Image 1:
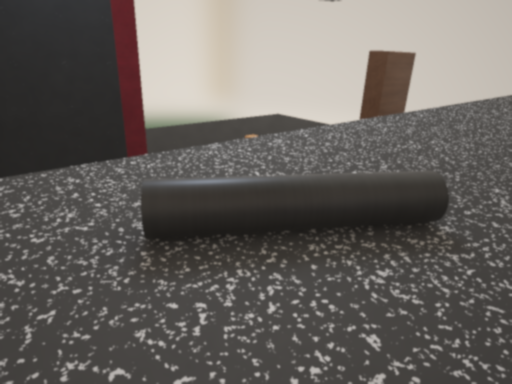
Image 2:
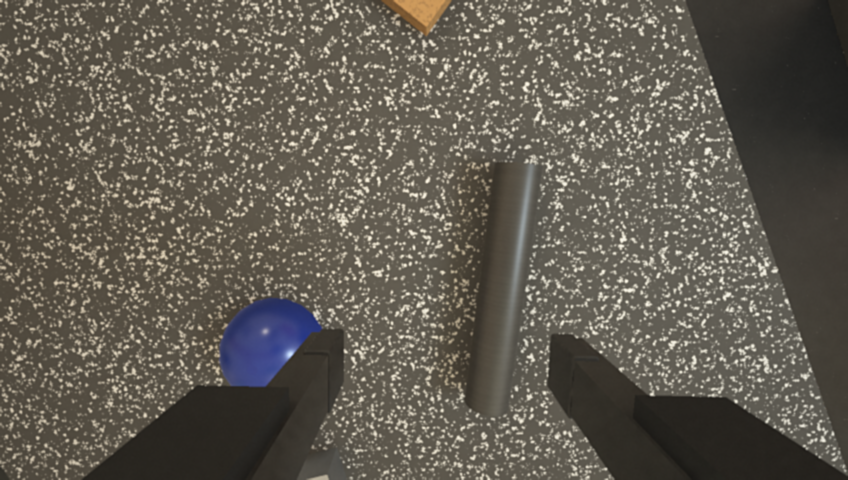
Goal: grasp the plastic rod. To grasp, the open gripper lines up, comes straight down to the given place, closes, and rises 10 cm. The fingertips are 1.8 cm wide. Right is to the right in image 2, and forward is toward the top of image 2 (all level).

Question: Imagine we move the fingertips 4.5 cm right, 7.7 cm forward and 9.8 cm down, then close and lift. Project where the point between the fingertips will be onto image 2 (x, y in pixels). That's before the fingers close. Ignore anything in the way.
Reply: (509, 169)

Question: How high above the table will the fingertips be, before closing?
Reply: 1.3 cm

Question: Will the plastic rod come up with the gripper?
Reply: Yes.
